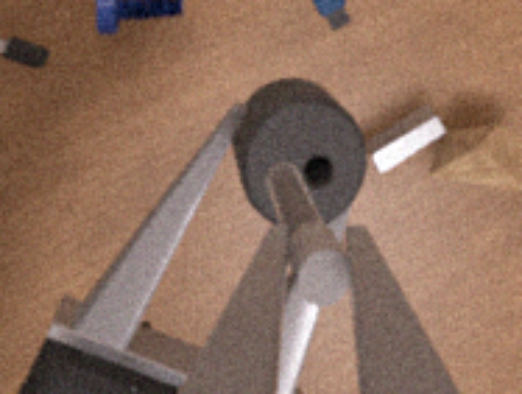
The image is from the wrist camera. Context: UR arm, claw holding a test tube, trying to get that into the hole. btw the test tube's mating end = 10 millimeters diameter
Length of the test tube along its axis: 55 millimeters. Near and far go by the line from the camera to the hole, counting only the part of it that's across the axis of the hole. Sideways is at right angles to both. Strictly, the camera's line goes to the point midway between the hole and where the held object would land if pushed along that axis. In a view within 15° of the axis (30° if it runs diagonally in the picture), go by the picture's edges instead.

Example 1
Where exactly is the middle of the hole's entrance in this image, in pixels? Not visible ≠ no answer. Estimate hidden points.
x=318, y=171

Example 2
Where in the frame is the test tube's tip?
x=282, y=177

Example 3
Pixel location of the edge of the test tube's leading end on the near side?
x=275, y=164

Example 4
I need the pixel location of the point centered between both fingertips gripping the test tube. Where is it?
x=317, y=237

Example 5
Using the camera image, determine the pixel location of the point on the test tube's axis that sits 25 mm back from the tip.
x=298, y=215

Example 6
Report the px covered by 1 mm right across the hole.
2.8

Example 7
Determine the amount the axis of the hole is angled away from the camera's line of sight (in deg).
21

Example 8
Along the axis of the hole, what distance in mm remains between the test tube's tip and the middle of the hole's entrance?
Hard to tell at this size: roughly 35 to 64 mm. A closer look would settle it.

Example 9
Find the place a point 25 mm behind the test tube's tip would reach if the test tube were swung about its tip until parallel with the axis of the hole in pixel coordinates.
x=296, y=208

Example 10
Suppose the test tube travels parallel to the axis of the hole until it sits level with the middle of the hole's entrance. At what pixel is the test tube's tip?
x=264, y=136

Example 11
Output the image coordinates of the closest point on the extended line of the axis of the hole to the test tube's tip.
x=348, y=219

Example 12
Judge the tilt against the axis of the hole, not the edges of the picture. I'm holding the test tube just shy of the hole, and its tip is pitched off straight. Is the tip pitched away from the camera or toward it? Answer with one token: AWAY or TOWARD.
TOWARD

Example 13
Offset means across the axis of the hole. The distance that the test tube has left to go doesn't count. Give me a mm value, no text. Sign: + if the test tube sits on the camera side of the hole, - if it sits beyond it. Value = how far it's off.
21.6

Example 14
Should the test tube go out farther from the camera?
Yes
